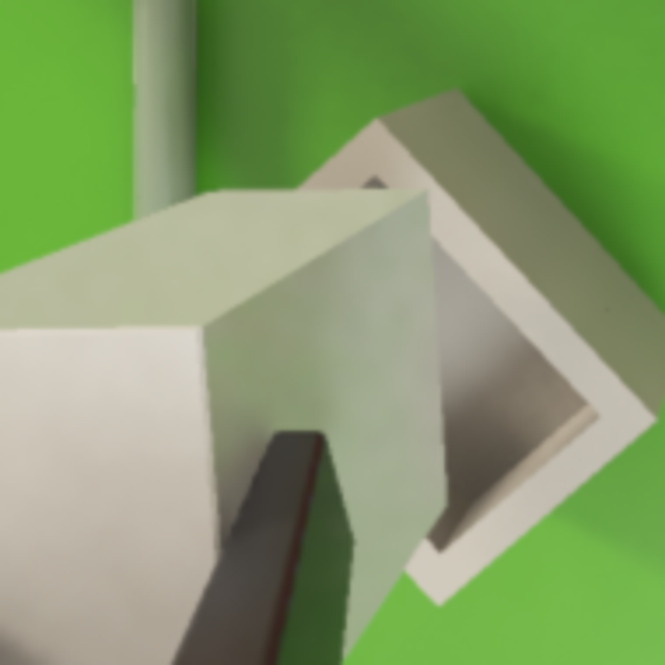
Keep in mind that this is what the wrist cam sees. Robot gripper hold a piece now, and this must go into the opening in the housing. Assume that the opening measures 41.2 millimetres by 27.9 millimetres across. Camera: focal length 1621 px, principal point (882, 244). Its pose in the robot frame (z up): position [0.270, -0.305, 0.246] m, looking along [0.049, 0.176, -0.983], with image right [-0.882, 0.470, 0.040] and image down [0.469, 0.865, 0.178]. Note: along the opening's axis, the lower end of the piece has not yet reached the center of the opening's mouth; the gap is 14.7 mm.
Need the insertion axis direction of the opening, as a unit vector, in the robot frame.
[0.00, 0.00, -1.00]
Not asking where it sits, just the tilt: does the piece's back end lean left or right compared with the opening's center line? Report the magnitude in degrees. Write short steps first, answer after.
Tip at (331, 350)
50 mm back along its center line: (163, 489)
If it were straight, that would be at (161, 490)
The difference has a component of 1.5 px right
At about 11.8 px/mm, that's 1.5 / 11.8 = 0.1 mm
Its back end leans asin(0.1 / 50) = 0° that way
Answer: 0 deg
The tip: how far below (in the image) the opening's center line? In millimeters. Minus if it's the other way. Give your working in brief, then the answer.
Tip at (331, 350), opening at (408, 368)
Gap along the axis ≈ 14.7 mm
Pushed straight in, it lands at (366, 322)
Its miss has a component of 46.9 px up in the image
Scale that way ≈ 7.75 px/mm
Offset = 46.9 / 7.75 = 6.1 mm
Answer: -6.1
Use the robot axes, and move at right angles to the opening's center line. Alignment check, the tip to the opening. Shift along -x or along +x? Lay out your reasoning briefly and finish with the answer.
Move right ≈ 5.0 mm, along [-0.88, 0.47, 0.00]
Move down in the image ≈ 6.1 mm, along [0.47, 0.88, 0.00]
x: 5.0 × -0.88 + 6.1 × 0.47 = -1.5 mm
Answer: -x
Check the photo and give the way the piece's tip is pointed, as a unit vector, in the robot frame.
[0.00, 0.00, -1.00]
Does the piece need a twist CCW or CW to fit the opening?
It needs a 40° twist CCW.
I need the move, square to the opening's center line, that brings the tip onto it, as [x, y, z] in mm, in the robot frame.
[-1.5, 7.7, 0.0]
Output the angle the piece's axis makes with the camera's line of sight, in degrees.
21
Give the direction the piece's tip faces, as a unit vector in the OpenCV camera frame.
[-0.04, -0.18, 0.98]
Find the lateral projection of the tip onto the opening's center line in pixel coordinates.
(377, 400)
